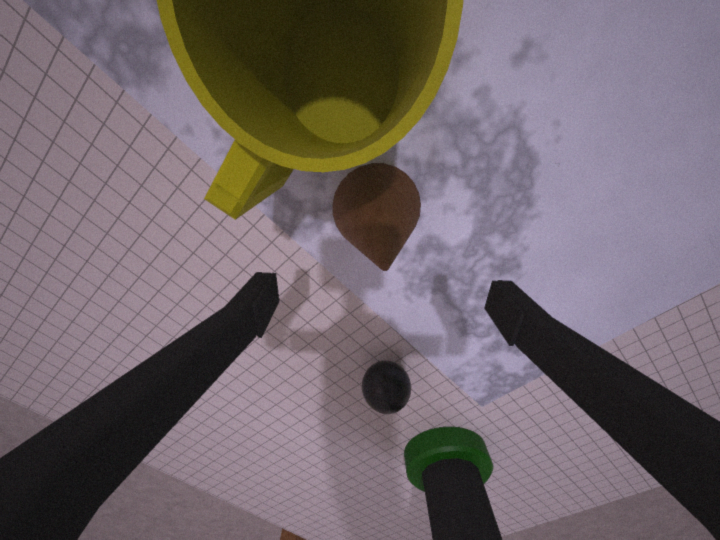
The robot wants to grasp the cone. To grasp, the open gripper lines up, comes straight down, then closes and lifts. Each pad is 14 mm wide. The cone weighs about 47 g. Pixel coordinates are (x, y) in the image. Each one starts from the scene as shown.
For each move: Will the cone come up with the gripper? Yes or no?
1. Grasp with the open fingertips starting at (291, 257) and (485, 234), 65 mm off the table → Yes
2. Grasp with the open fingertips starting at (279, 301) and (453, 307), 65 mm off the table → No
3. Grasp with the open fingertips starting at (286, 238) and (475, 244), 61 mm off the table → Yes
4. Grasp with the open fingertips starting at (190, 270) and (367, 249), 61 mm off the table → No
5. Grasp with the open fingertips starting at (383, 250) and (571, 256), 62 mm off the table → No
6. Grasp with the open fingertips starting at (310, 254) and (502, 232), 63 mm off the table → Yes
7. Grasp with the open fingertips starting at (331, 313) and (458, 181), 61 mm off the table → Yes
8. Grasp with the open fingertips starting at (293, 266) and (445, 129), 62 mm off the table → No
